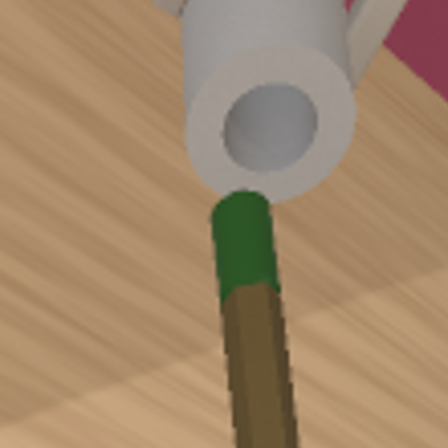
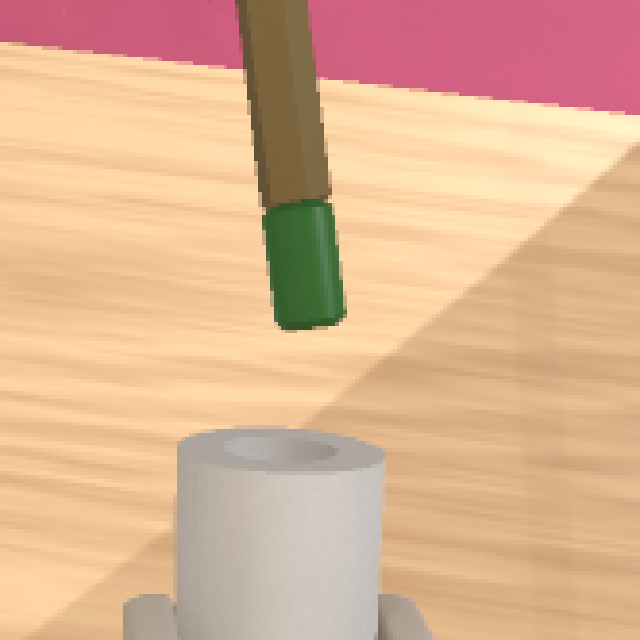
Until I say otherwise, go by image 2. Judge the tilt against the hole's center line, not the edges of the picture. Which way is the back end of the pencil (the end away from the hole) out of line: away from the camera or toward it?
Away from the camera

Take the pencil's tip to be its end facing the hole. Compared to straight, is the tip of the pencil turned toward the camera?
Yes

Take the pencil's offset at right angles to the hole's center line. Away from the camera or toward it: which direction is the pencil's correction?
Toward the camera.

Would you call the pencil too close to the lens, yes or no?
No

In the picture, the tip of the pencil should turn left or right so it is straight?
left

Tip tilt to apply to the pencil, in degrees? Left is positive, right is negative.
+9°

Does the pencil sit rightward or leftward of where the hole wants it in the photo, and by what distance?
Rightward, 3.2 mm
